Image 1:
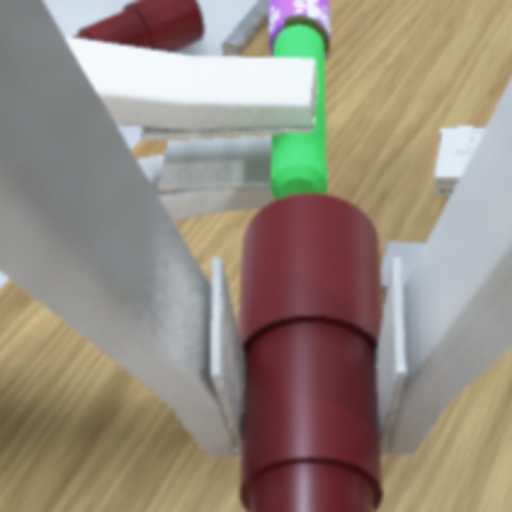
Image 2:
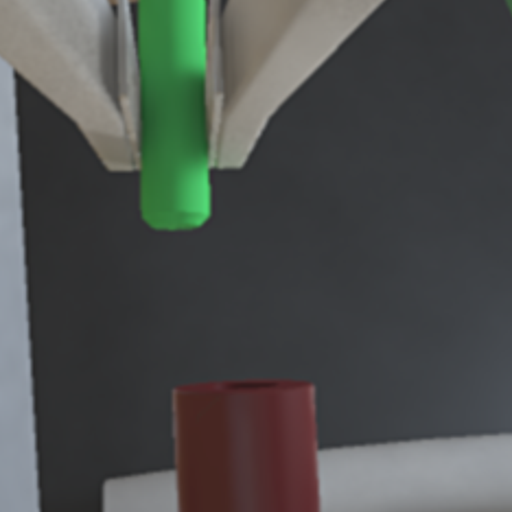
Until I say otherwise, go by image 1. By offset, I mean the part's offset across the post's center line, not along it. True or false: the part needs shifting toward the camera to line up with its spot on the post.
False
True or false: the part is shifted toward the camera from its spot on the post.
True
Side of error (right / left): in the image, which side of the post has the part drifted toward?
Right
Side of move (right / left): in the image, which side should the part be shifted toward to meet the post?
Left
